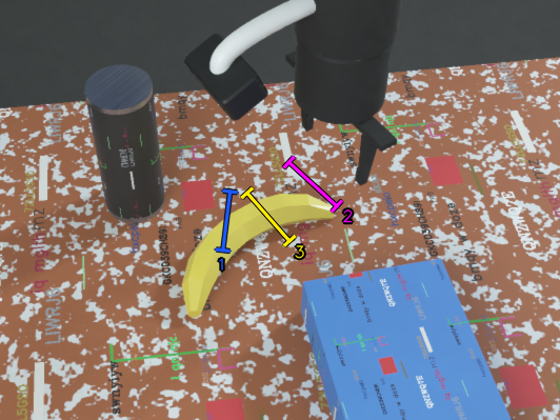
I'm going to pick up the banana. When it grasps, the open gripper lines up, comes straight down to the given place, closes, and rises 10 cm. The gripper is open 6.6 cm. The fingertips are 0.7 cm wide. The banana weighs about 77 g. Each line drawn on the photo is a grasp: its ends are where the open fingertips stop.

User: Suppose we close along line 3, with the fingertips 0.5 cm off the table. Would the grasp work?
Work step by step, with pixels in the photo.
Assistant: Open fingertips: (247, 192) and (289, 240)
Way in: clear.
The fingers overlap it by 2.2 cm from their tips.
Width at the pads: 3.0 cm
Once gripped, the pads press on it about 5° from head-on.
Weight: about 77 g
Center of mass: (243, 235), 3.3 cm horizontally from the middle of where it's gripped
The pads can hold that.
Answer: Yes
